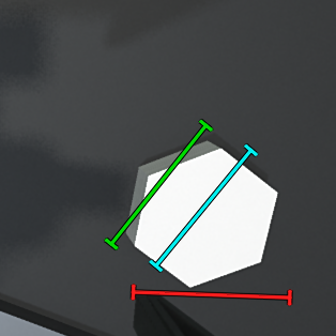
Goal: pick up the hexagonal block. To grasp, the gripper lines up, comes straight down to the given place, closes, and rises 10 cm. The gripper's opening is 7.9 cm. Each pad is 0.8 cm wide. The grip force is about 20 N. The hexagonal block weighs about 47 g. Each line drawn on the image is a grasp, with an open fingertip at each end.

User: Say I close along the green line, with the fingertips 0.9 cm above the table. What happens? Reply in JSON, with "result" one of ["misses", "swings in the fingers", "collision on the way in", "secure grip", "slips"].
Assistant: {"result": "slips"}
